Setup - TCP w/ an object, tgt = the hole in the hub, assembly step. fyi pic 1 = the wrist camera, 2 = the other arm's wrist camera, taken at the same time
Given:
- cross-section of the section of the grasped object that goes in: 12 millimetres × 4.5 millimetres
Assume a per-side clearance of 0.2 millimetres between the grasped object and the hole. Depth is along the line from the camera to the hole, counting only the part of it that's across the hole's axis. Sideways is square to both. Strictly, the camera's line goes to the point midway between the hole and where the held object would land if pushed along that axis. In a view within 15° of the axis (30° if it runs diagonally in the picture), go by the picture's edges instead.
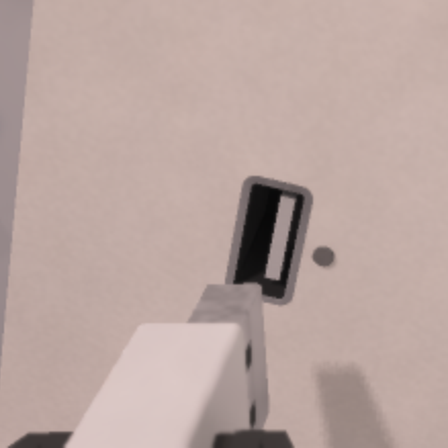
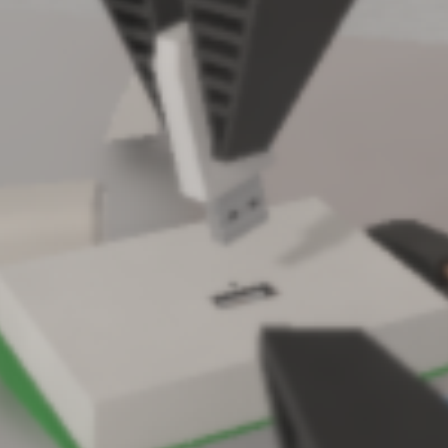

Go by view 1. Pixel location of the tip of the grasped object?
[239, 348]

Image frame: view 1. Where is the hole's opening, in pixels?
[268, 242]

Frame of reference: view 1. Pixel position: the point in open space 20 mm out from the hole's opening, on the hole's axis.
[203, 397]

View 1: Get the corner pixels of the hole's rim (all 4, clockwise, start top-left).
[252, 181], [305, 194], [283, 299], [232, 287]

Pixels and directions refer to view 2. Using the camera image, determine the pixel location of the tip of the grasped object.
[241, 230]

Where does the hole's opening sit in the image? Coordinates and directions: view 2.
[244, 296]

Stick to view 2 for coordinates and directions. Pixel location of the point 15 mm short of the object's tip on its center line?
[227, 165]

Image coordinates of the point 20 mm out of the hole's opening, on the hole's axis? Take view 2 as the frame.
[243, 205]

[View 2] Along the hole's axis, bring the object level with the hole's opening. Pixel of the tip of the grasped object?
[241, 293]

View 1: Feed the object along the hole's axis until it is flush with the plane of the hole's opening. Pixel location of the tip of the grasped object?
[280, 244]

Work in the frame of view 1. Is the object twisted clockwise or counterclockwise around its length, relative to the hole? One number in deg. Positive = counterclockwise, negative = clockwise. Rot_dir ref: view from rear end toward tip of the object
+14.8

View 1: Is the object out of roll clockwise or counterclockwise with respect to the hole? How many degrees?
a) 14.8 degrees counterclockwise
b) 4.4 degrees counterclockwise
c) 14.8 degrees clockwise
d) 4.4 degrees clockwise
a

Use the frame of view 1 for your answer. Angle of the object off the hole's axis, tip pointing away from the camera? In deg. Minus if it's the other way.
+11.0

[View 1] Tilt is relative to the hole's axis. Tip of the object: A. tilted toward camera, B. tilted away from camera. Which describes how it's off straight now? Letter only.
B
